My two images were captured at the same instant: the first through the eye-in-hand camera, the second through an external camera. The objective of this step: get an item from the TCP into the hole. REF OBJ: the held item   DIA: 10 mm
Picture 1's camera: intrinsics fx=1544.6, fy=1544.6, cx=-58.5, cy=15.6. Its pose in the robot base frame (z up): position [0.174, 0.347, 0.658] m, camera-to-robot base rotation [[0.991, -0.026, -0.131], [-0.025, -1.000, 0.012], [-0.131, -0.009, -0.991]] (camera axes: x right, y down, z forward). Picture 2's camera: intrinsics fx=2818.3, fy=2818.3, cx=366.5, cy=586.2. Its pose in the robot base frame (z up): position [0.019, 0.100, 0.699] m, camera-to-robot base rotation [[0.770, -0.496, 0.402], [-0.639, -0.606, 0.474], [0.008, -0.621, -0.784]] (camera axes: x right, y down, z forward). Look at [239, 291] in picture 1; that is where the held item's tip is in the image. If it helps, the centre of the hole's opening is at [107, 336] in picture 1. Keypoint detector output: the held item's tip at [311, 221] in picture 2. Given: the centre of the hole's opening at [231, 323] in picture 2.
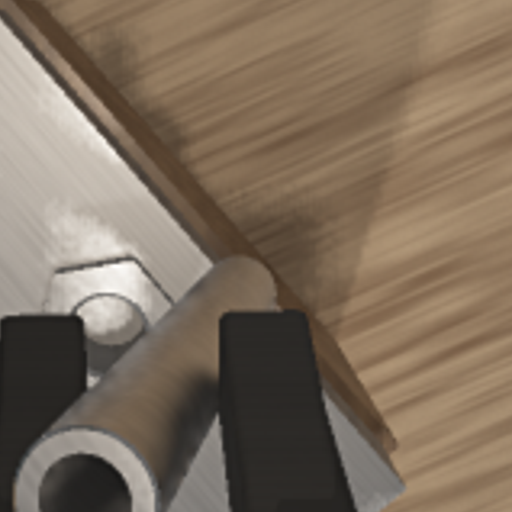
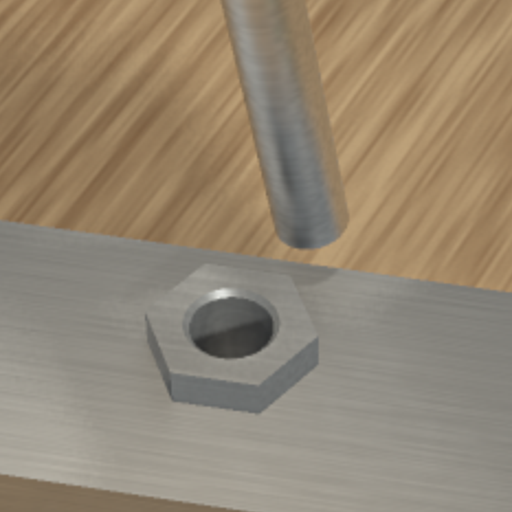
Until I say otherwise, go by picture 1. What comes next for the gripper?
Tilt the item's back end 8° to the right and 3° toward the bottom of the picture, pivoting on its tip. Shift the item 0.0184 m to the left and 0.0070 m toward the bottom of the picture. Then guide it straight in.

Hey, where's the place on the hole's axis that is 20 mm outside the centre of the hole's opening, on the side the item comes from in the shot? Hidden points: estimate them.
[103, 366]

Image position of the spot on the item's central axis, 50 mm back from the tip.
[199, 346]

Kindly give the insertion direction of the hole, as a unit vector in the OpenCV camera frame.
[0.13, 0.01, 0.99]

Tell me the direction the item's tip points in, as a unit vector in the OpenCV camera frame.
[0.27, 0.05, 0.96]

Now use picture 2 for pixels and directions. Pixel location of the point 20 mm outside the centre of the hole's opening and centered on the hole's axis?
[226, 210]

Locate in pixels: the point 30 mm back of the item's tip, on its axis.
[275, 55]

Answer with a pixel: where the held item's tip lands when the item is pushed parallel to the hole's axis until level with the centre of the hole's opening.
[311, 230]

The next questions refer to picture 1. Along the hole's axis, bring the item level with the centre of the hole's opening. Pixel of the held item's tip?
[238, 289]
